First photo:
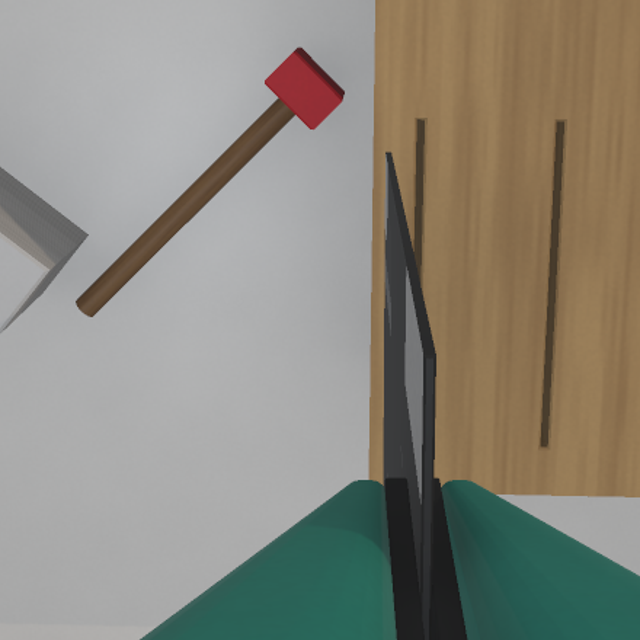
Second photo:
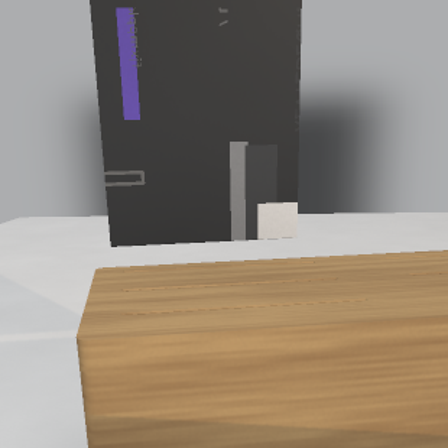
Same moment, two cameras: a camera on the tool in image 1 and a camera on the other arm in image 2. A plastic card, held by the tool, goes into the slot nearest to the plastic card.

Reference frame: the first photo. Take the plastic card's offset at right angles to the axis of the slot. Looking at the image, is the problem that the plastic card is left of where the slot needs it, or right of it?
It's left of it.
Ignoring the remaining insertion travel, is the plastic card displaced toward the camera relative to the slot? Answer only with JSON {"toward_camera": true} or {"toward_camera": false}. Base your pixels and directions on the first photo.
{"toward_camera": false}
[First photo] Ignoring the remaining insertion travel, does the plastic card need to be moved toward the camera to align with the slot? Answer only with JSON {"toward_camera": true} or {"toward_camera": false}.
{"toward_camera": true}
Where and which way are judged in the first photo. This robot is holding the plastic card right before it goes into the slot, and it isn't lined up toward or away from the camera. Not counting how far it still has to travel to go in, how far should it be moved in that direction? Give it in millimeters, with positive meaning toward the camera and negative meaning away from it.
+3.3 mm
